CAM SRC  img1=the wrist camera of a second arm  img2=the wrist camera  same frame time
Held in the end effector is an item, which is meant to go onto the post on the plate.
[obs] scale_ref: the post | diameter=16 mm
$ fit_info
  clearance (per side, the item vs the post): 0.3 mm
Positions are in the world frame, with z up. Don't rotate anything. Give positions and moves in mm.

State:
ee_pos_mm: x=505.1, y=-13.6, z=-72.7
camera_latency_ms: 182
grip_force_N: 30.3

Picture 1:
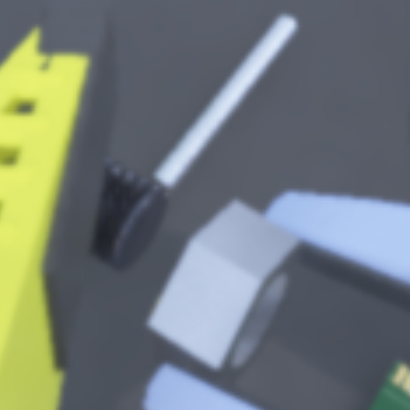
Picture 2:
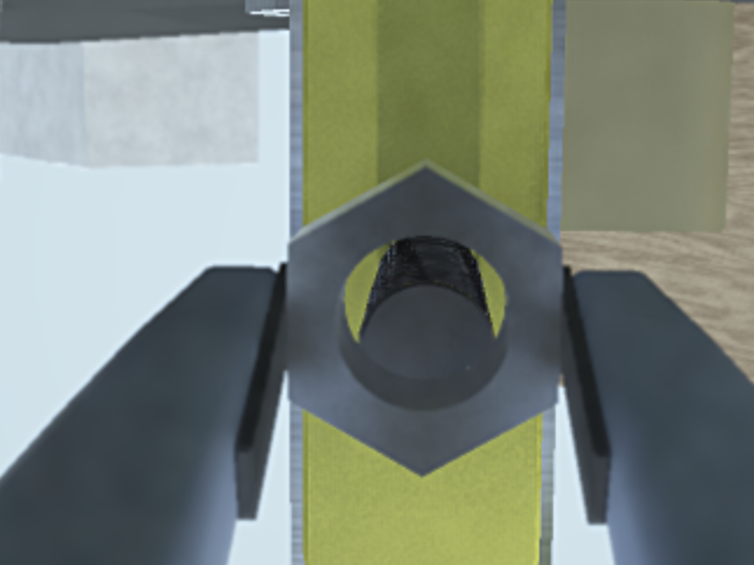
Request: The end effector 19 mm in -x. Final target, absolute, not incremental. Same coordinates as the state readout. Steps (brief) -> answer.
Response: Now at x=505.1, y=-13.6, z=-72.7
Move by x=-19.0, y=0.0, z=0.0
x: 505.1 - 19.0 = 486.1
y: -13.6 + 0.0 = -13.6
z: -72.7 + 0.0 = -72.7
So: x=486.1, y=-13.6, z=-72.7
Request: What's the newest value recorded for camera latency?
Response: 182 ms
